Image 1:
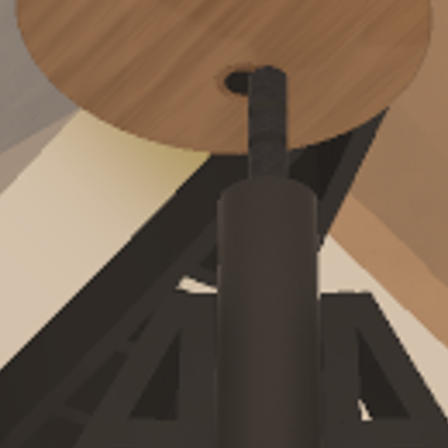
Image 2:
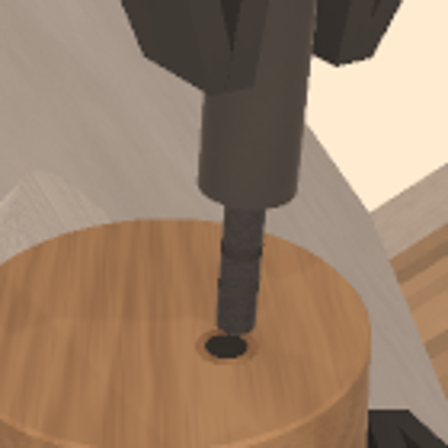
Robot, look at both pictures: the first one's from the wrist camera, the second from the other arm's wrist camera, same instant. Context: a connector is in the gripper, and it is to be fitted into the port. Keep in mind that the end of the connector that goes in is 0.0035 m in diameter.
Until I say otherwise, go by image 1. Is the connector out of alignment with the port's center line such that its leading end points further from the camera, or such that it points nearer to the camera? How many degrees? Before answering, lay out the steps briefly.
If it were straight, the connector would be seen about 49° from end-on
It's seen about 53° from end-on
Its back end leans 53 - 49 = 4° further from the camera, so its leading end points nearer to the camera
Answer: nearer, 4°
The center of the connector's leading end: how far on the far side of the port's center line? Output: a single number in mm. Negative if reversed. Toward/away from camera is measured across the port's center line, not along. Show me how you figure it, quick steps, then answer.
Image 1: leading end at (267, 73), port at (244, 82)
Image 2: leading end at (234, 327), port at (226, 346)
Let g be the gap along the axis, d the offset away from image 1's camera, and s the offset to the right in image 1
s ≈ 2.1 mm
In image 1 it looks -1.0 mm out along the axis: 0.76 g + 0.65 d - 0.01 s = -1.0
In image 2 it looks 1.6 mm out along the axis: 0.82 g - 0.47 d + 0.32 s = 1.6
Solving: g = 0.2 mm, d = -1.7 mm
Answer: -1.7
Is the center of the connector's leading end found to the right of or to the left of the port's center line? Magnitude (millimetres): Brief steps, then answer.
Leading end at (267, 73), port at (244, 82)
Gap along the axis ≈ 0.2 mm
Pushed straight in, it lands at (267, 72)
Its miss has a component of 22.6 px to the right
Scale that way ≈ 10.98 px/mm
Offset = 22.6 / 10.98 = 2.1 mm
Answer: right, 2.1 mm
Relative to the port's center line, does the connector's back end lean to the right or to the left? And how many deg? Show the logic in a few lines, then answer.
Leading end at (267, 73)
30 mm back along its center line: (268, 367)
If it were straight, that would be at (250, 357)
The difference has a component of 19.3 px to the right
At about 12.87 px/mm, that's 19.3 / 12.87 = 1.5 mm
Its back end leans asin(1.5 / 30) = 3° that way, so its leading end points to the left
Answer: right, 3°
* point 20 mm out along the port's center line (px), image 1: (231, 261)
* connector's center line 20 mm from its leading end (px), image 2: (252, 119)
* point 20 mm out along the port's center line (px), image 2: (225, 132)
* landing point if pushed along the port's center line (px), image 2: (234, 329)
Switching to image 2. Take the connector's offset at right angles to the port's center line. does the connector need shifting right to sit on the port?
no
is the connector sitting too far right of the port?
yes
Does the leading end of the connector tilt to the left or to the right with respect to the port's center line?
left
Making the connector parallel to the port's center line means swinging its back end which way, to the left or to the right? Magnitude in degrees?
left, 4°
